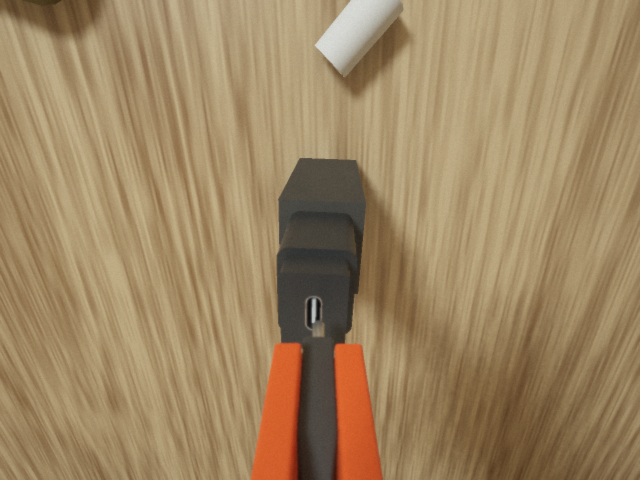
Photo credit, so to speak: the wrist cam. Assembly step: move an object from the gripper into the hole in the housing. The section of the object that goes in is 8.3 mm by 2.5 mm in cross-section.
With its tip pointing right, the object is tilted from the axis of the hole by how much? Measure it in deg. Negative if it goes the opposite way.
-3

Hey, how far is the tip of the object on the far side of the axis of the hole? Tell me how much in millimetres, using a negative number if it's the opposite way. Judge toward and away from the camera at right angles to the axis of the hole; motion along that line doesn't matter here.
+0.6

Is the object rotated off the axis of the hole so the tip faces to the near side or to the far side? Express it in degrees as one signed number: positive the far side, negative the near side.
0

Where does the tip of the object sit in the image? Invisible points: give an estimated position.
(318, 335)

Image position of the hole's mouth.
(313, 313)

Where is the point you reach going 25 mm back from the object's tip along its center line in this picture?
(317, 451)

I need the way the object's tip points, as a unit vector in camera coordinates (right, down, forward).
[0.00, -0.41, 0.91]

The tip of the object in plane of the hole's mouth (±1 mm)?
No

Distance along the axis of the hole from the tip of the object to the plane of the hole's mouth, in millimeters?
6.7 mm

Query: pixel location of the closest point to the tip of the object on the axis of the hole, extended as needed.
(311, 332)

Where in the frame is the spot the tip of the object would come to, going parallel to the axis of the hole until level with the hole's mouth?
(320, 316)

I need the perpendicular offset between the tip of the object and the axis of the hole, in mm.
1.6 mm
